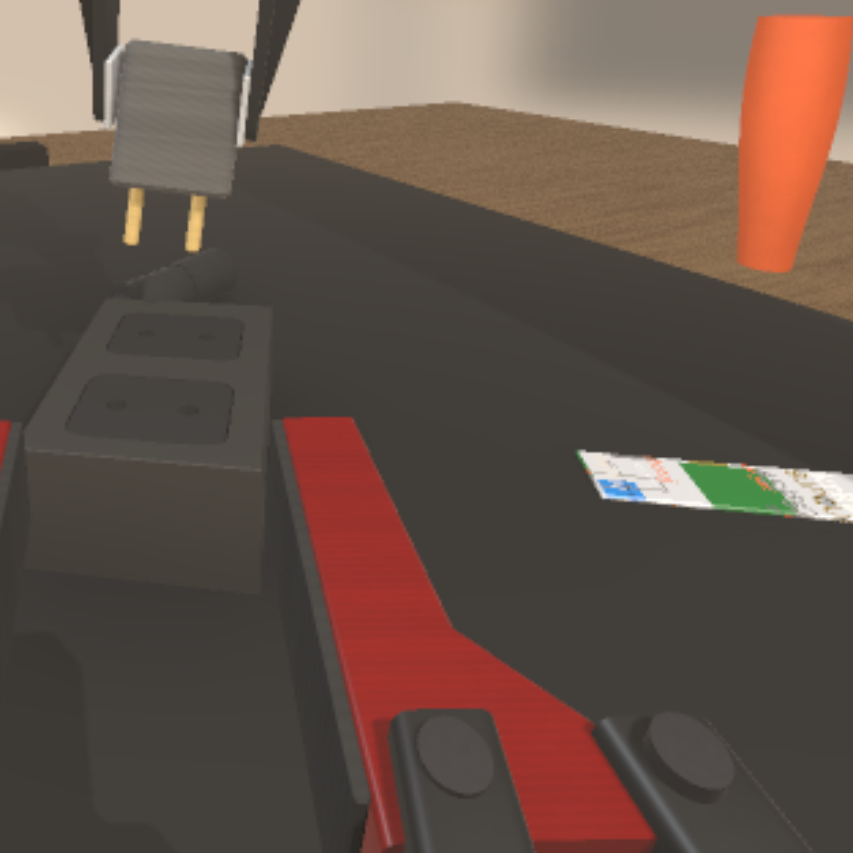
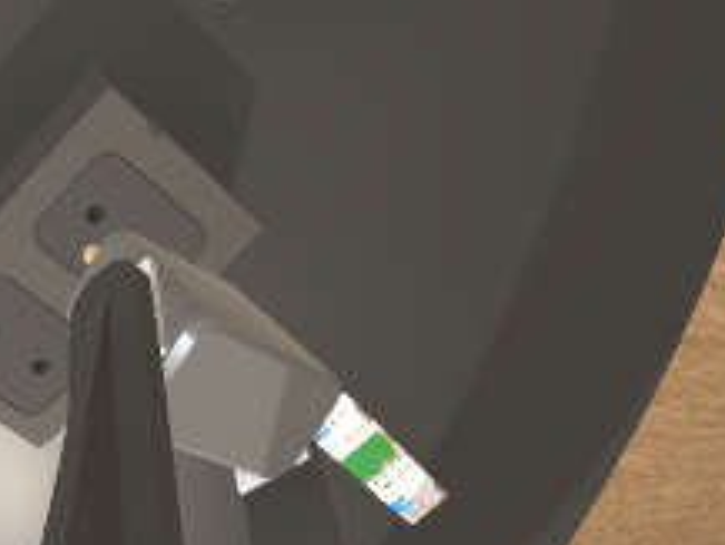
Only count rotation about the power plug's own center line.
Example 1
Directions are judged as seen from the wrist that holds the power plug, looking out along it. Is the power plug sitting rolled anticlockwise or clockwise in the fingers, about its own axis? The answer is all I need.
Anticlockwise
